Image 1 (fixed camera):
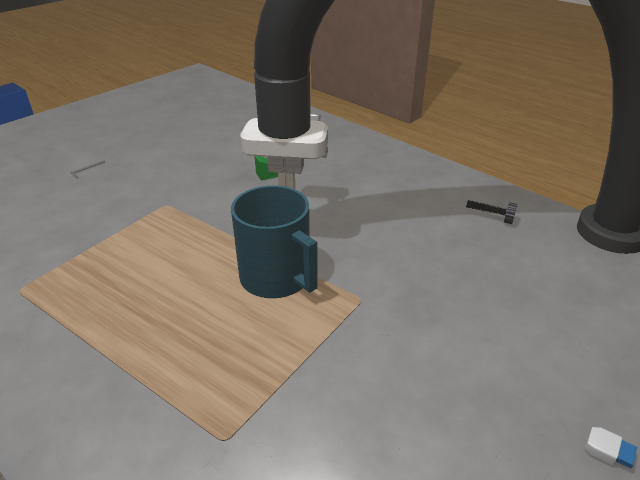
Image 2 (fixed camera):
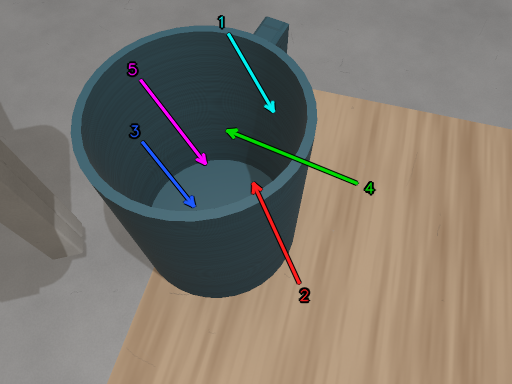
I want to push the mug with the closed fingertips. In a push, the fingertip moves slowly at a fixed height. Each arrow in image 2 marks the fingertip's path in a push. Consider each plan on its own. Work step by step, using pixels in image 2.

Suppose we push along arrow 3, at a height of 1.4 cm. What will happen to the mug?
Center of mass: [217, 177]
Path: [142, 142] to [193, 205]
Looking along the push, its line passes 1.3 cm right of the center of mass.
Pushing on the right turns it counterclockwise.
Answer: It slides, and turns counterclockwise by about 25° (seen from above).

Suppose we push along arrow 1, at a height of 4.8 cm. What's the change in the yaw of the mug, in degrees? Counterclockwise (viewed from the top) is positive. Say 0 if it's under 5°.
Center of mass: [217, 177]
Path: [228, 34] to [273, 111]
Looking along the push, its line passes 4.0 cm left of the center of mass.
Pushing on the left turns it clockwise.
Answer: -23
